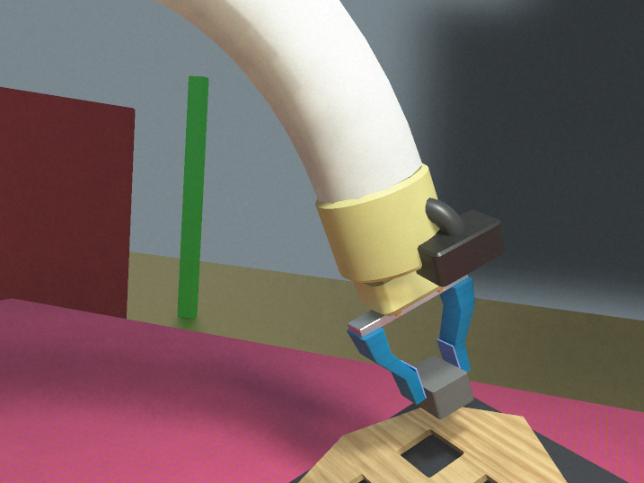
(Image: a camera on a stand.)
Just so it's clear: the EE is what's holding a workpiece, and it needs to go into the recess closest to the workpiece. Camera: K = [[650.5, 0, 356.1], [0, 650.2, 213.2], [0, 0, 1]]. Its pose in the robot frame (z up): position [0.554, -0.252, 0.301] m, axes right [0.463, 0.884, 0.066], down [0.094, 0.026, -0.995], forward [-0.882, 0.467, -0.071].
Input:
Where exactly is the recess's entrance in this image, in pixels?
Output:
(429, 452)

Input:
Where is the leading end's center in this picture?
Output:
(440, 399)

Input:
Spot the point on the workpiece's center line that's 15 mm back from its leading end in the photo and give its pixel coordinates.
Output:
(434, 380)

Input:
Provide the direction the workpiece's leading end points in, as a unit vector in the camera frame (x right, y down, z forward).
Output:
[0.26, 0.94, 0.24]

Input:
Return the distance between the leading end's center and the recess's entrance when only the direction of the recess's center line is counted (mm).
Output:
30.9

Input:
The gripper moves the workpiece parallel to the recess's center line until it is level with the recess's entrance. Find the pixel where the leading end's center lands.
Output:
(452, 436)

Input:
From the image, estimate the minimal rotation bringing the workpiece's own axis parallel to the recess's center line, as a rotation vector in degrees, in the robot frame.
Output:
[3, 0, 0]

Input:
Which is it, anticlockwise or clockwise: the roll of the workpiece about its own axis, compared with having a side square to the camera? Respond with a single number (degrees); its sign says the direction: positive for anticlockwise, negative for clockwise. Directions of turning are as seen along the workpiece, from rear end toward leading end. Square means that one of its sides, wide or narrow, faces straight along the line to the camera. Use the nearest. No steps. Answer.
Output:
+28

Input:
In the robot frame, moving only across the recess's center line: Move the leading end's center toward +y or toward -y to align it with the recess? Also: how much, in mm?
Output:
18.7 mm -y

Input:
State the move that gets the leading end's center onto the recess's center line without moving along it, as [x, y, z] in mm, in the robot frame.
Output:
[0.5, -18.7, -8.7]

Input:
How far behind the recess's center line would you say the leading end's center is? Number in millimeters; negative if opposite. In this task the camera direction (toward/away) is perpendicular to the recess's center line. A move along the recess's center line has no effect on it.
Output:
+9.1

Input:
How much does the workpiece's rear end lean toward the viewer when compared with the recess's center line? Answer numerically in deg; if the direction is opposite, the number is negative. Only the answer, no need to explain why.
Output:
-1

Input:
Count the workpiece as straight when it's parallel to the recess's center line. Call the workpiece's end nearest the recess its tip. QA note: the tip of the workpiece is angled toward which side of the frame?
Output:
Left

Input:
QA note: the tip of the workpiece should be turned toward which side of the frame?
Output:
Right

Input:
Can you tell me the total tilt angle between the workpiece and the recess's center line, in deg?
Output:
3
